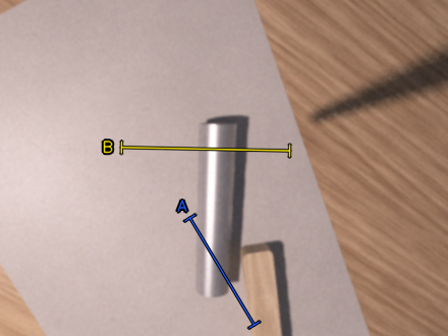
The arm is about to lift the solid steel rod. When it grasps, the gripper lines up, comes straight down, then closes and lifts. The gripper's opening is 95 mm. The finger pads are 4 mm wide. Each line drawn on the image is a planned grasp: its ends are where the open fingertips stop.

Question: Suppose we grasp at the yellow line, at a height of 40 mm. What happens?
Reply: The fingers miss it, and close on air.
